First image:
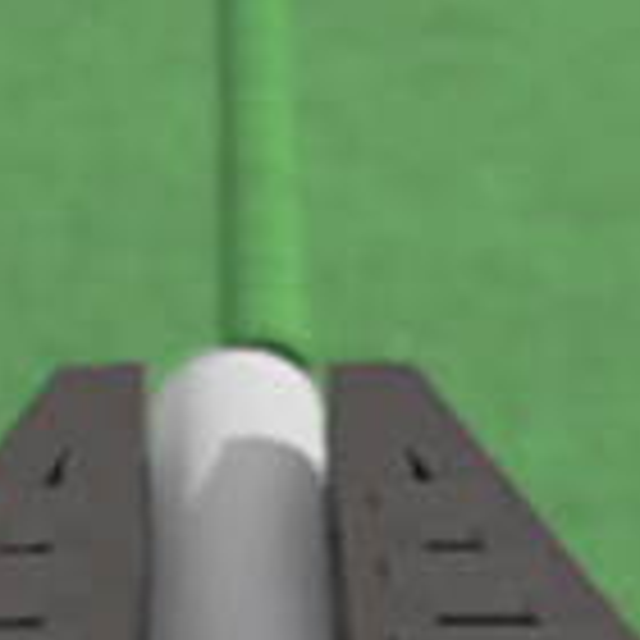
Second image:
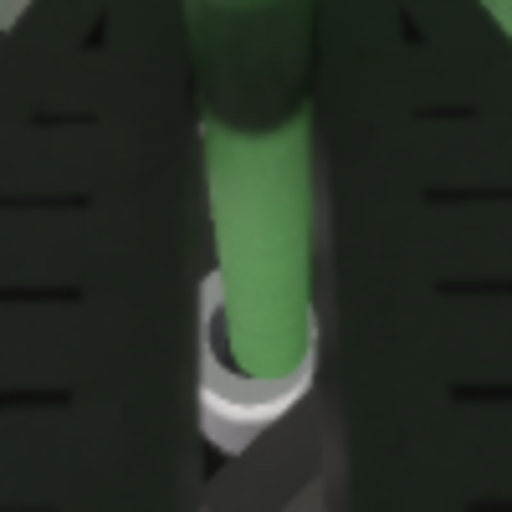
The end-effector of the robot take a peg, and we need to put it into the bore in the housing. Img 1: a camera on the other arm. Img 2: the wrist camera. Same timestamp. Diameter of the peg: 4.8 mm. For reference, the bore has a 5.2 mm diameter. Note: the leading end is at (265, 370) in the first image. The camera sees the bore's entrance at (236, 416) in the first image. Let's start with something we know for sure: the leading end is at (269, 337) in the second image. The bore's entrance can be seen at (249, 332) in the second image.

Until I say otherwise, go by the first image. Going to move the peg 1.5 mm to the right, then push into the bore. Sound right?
Not yet. That move goes the wrong way. Move the peg 1.5 mm to the left. Then guide it straight in.
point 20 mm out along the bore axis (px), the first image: (232, 173)
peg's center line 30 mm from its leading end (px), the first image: (252, 44)
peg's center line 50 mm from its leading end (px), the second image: (255, 108)
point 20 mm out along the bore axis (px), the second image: (246, 258)
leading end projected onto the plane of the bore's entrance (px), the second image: (269, 349)
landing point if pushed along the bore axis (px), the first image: (267, 421)
